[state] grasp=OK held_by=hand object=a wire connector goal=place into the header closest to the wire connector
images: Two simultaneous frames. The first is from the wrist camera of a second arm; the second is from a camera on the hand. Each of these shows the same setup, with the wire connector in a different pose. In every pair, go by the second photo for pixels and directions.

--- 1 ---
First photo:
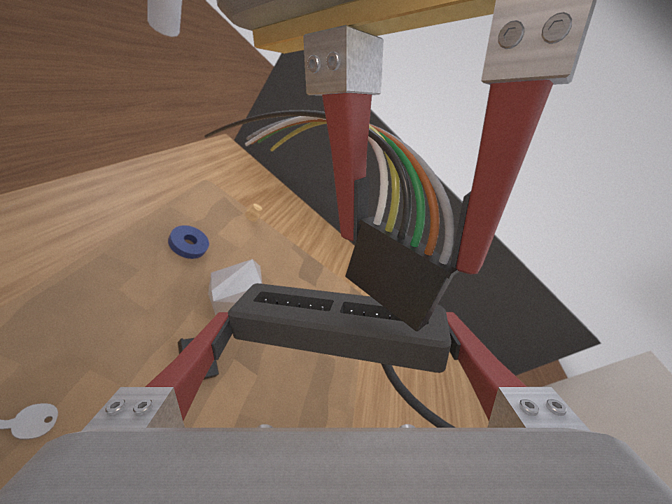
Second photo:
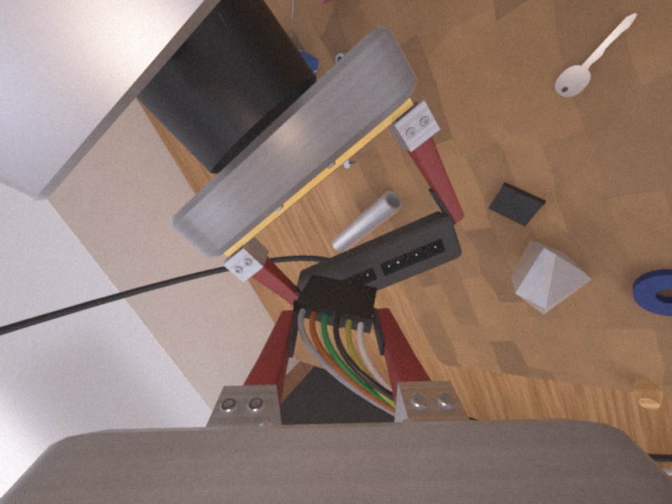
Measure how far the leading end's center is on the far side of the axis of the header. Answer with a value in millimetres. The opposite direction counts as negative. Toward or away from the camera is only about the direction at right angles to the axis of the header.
-5.7
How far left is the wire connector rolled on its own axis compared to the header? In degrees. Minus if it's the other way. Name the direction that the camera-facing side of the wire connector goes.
-31
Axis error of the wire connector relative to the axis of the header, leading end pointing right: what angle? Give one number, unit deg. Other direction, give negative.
15

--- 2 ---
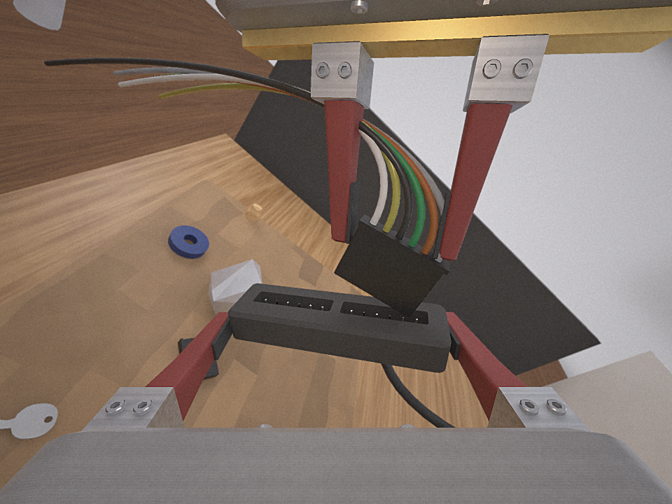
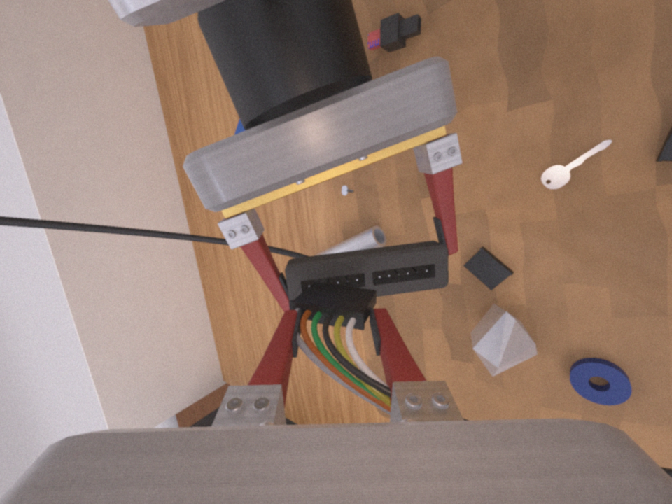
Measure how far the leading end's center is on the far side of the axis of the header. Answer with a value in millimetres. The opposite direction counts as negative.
3.0
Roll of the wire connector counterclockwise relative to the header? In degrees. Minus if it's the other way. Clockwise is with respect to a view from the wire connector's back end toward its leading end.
-5
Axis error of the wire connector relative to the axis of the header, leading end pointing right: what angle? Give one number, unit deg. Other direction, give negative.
26

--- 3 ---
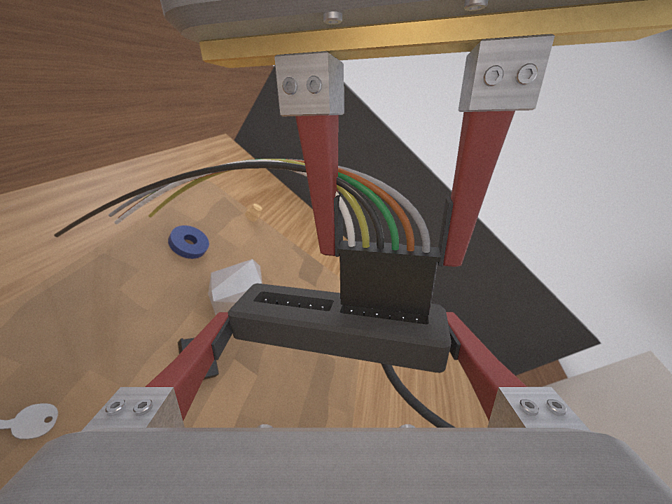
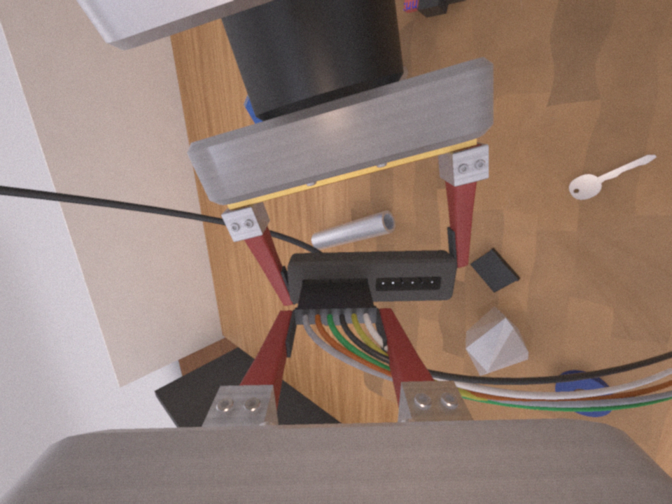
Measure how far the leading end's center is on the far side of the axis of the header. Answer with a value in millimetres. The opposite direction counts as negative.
0.0
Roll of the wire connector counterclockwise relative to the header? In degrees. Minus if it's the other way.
0
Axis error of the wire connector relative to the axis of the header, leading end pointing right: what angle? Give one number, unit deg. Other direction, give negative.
0
